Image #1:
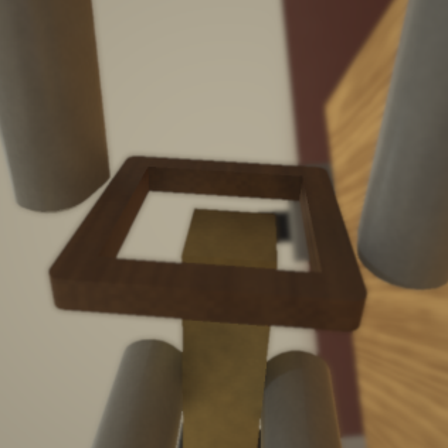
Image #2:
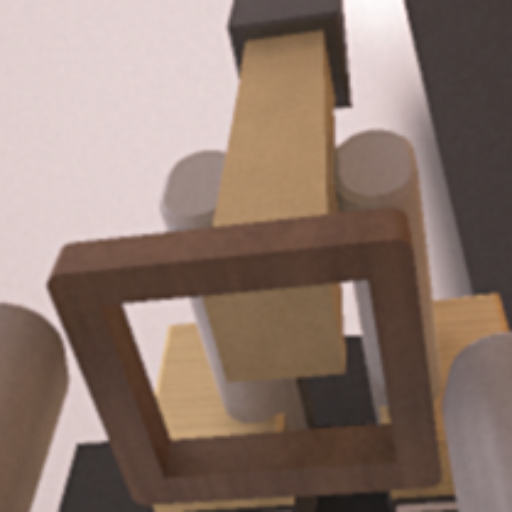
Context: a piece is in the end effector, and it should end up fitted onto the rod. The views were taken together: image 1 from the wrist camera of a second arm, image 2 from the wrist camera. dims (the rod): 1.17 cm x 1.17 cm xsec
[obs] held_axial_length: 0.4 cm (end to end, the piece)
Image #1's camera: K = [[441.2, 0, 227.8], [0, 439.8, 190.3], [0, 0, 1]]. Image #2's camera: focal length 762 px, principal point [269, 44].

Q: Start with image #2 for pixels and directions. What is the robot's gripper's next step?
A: It's lined up and straight, so push it straight on.
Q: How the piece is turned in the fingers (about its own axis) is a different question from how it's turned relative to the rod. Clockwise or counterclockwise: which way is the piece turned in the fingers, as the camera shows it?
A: counterclockwise
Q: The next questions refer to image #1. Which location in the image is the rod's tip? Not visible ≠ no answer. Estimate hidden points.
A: [232, 232]
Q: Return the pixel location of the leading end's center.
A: [217, 237]
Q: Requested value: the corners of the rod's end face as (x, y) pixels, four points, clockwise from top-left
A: [194, 207], [275, 213], [278, 261], [181, 255]
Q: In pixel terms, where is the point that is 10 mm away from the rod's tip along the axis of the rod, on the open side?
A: [235, 163]
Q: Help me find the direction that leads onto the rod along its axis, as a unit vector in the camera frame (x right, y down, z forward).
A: [-0.04, 0.89, 0.46]
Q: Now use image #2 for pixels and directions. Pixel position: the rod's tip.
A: [275, 334]
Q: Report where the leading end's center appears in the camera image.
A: [259, 350]
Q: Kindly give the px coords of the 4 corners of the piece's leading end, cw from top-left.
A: [56, 241], [406, 203], [437, 446], [143, 467]
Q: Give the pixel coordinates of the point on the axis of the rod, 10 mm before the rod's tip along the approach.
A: [269, 430]
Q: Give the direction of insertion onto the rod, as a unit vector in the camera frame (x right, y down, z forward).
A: [0.05, -0.45, 0.89]
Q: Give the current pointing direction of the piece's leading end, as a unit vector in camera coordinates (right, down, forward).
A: [0.05, -0.45, 0.89]
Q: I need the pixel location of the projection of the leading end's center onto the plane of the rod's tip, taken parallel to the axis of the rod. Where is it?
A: [259, 349]
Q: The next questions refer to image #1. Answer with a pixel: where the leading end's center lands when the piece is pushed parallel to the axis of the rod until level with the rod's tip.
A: [217, 238]
